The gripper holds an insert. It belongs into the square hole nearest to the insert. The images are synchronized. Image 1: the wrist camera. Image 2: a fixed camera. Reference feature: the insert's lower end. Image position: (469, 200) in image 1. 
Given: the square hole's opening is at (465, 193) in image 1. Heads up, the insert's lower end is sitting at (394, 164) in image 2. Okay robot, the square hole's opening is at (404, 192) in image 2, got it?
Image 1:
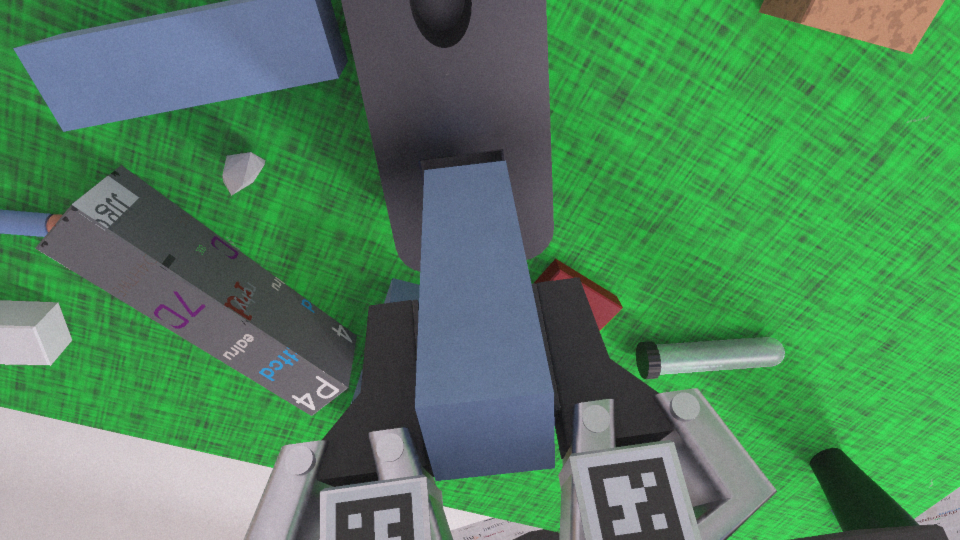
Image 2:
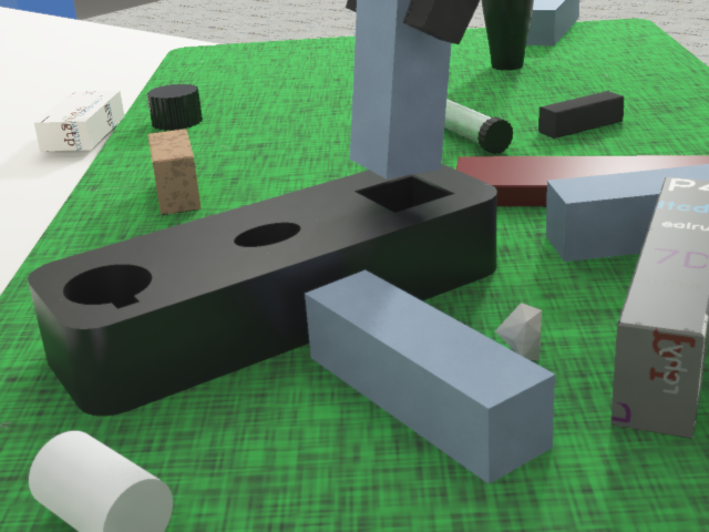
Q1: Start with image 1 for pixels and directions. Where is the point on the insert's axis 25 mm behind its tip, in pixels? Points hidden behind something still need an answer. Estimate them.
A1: (474, 255)
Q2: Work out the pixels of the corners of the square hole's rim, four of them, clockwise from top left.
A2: (420, 161), (501, 151), (507, 222), (432, 232)
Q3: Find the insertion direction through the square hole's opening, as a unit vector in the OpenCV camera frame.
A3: [-0.08, -0.54, 0.84]
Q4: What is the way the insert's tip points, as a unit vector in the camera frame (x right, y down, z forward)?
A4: [-0.06, -0.63, 0.78]
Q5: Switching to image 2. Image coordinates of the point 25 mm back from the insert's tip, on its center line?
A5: (399, 88)
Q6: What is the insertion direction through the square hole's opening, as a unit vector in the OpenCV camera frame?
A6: [0.06, 0.89, 0.44]
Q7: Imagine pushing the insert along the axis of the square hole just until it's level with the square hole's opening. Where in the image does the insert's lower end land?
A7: (396, 193)
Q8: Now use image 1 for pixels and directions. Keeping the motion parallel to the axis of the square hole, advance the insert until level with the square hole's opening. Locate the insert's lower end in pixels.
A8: (467, 184)
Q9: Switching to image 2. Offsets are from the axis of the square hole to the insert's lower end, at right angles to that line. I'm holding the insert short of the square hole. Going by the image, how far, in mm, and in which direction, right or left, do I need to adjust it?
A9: 2.6 mm, right
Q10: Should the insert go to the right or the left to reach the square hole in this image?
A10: The right
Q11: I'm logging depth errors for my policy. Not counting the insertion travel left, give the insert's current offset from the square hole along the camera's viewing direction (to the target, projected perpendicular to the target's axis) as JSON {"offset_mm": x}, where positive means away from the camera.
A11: {"offset_mm": -0.9}
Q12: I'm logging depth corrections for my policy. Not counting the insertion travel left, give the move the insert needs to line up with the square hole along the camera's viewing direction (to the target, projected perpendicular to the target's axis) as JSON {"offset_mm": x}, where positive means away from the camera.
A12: {"offset_mm": 0.9}
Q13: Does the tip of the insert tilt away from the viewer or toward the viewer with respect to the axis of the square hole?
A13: Toward
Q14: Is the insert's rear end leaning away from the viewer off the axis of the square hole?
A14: Yes
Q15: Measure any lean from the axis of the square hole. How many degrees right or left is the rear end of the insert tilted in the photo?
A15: 6° right.
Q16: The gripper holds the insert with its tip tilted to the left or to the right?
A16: The tip is tilted to the left.
